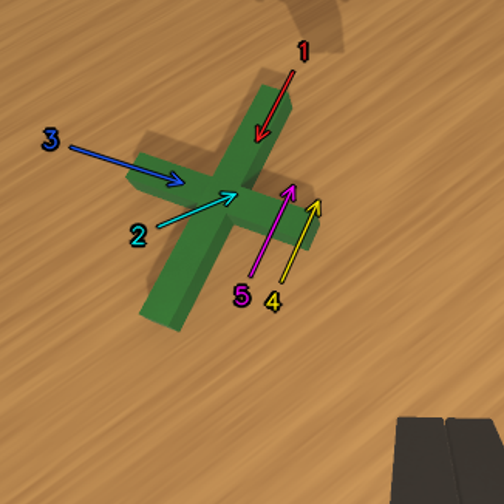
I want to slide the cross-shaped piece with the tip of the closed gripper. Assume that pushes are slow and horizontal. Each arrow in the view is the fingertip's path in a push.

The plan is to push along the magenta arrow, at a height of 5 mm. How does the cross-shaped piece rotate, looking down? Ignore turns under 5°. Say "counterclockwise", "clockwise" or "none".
counterclockwise

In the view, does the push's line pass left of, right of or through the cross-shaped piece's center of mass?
Right of it

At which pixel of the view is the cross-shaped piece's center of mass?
(223, 200)
